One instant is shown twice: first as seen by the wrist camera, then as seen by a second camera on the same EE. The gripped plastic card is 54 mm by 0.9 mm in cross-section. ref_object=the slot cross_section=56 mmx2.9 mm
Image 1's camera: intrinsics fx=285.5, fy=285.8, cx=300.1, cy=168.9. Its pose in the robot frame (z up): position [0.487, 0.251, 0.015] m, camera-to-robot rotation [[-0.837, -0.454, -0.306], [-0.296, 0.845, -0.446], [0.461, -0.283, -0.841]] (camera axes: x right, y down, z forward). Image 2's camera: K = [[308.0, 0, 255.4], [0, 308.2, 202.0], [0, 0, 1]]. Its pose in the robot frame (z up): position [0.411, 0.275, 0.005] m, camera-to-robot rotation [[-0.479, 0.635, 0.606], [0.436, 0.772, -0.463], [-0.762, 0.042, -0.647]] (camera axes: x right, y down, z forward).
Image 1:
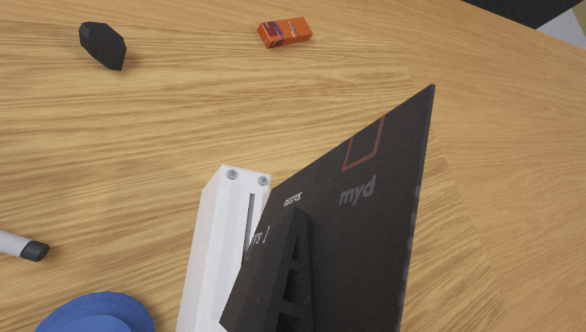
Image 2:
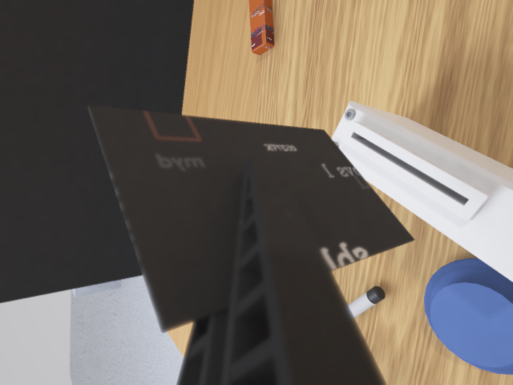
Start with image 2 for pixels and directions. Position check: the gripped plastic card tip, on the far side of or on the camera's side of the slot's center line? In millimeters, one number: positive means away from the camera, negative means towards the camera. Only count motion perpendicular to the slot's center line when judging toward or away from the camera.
1.4

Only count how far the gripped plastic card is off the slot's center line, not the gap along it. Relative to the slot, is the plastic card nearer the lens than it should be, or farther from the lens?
Farther

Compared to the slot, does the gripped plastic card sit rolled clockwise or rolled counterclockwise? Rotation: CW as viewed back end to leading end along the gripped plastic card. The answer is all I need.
Clockwise

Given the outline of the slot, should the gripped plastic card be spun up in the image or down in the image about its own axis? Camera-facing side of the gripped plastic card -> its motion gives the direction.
Up

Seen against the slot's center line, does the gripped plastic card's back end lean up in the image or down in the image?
Down

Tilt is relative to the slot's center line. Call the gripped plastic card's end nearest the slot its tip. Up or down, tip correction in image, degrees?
Down 3°

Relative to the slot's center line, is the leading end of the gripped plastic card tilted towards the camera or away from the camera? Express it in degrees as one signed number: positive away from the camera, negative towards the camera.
-1

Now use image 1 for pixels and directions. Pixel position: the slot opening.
[245, 249]

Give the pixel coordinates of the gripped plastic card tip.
[248, 249]

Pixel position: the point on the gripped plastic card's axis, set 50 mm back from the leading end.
[302, 241]

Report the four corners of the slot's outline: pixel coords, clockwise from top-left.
[250, 193], [255, 194], [241, 313], [234, 313]

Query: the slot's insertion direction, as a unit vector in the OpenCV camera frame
[-0.46, 0.28, 0.84]

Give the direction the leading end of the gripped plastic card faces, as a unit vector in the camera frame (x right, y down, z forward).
[-0.42, 0.28, 0.86]

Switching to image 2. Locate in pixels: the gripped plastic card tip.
[364, 179]

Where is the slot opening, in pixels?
[401, 164]

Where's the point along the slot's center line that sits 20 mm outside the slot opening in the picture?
[377, 161]

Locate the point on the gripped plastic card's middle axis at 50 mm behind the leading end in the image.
[260, 186]

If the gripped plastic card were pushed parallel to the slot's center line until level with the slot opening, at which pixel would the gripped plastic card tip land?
[396, 179]

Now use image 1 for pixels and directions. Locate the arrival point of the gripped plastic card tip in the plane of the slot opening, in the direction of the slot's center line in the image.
[232, 252]
